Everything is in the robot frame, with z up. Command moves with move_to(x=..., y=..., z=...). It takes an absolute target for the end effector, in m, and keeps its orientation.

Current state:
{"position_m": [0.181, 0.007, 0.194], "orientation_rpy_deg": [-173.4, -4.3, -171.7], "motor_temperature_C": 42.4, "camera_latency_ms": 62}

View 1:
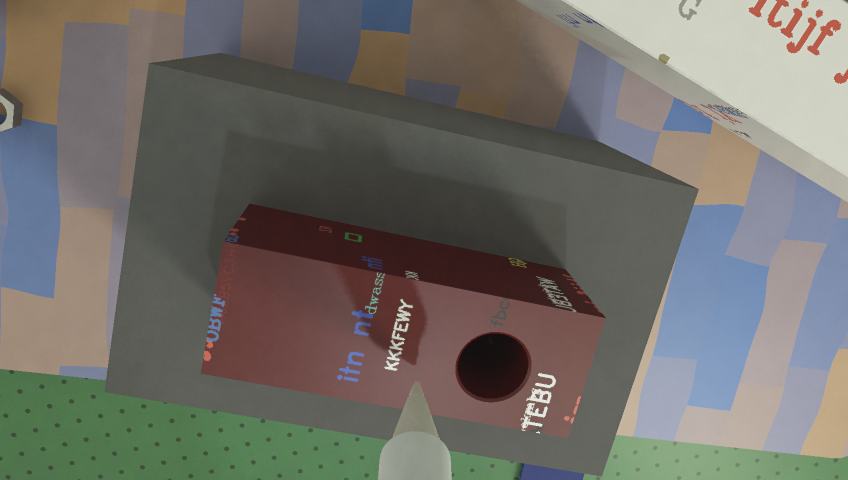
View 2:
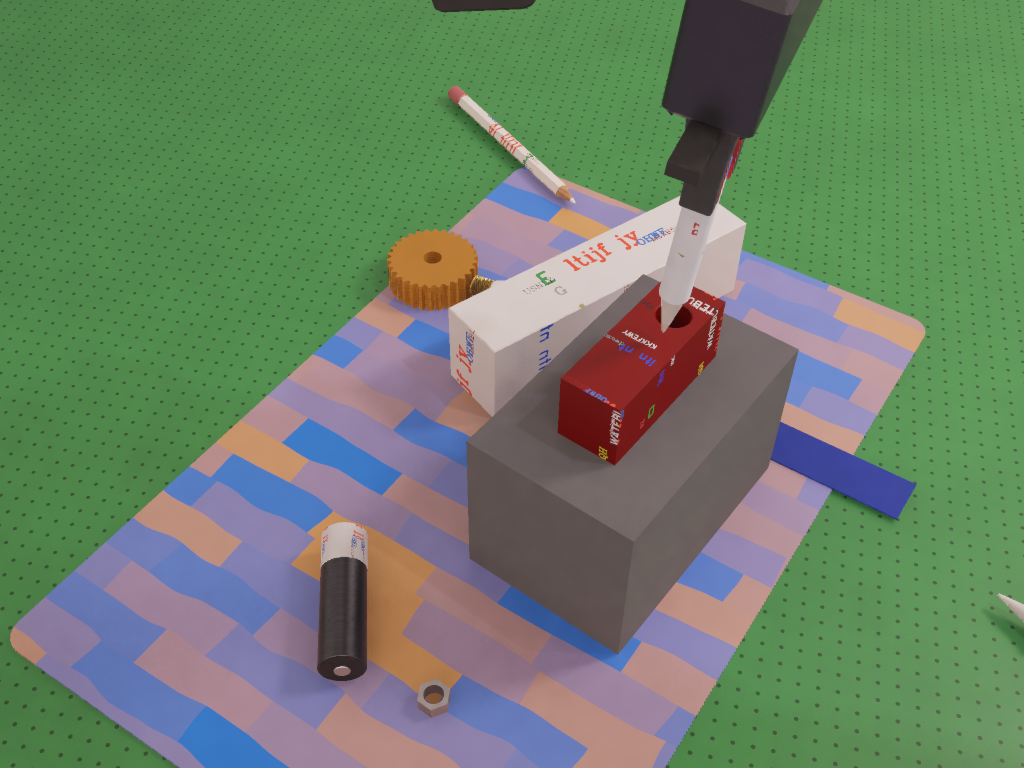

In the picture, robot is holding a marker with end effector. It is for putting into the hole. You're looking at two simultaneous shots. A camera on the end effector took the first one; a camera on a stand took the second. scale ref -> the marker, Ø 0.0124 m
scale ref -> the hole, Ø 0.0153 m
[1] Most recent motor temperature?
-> 42.4 C

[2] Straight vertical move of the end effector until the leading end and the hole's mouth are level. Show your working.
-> Now at [0.181, 0.007, 0.194]
Move by [0.000, 0.000, -0.005]
x: 0.181 + 0.000 = 0.181
y: 0.007 + 0.000 = 0.007
z: 0.194 - 0.005 = 0.189
Answer: move_to(x=0.181, y=0.007, z=0.189)
